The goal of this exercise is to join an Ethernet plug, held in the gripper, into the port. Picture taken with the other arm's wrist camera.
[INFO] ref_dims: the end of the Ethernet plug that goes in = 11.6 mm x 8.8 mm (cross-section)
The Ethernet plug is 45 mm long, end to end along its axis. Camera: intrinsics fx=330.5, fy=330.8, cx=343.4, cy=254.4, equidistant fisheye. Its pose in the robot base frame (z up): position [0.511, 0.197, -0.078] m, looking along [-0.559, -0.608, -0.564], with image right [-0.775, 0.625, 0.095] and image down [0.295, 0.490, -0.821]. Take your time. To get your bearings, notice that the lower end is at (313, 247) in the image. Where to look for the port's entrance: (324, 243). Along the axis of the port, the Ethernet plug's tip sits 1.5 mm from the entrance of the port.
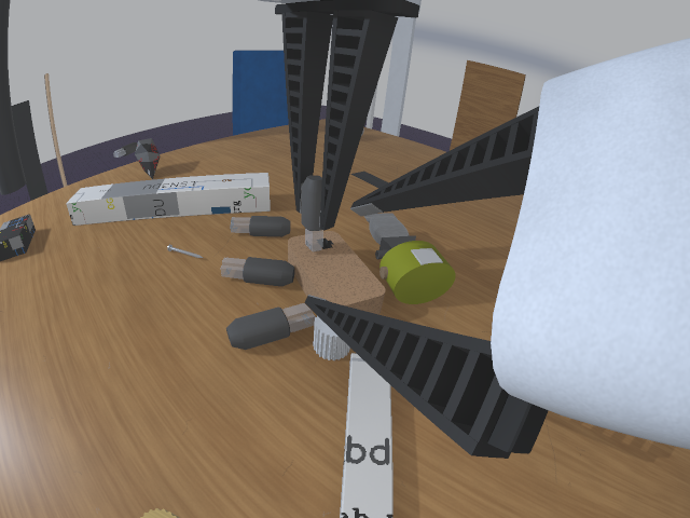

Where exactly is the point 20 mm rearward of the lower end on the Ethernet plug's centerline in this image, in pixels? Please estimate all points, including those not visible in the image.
(313, 217)
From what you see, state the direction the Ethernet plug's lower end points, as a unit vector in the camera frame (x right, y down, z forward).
[-0.06, 0.86, 0.50]
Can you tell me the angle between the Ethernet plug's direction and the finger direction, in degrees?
7°
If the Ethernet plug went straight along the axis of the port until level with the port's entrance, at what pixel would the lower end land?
(313, 249)
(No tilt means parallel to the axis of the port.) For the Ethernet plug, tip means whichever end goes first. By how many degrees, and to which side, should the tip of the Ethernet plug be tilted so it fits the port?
2° to the left
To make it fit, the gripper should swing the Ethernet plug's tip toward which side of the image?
Left
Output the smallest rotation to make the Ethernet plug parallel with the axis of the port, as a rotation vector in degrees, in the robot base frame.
[-4, 1, 0]
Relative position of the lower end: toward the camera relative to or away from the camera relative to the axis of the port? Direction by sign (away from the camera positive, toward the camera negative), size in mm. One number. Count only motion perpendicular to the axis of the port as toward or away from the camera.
-7.3
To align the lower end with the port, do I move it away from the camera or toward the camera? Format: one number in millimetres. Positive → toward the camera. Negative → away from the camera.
-7.3
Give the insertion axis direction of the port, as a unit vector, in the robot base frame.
[0.00, 0.00, -1.00]
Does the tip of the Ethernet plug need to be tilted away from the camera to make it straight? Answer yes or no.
yes
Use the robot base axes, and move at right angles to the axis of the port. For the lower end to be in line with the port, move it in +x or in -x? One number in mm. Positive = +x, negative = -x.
-9.9
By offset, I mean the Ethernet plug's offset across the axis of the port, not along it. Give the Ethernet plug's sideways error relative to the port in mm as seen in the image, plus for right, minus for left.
-6.9 mm
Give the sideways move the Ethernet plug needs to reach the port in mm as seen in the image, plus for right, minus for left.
+6.9 mm
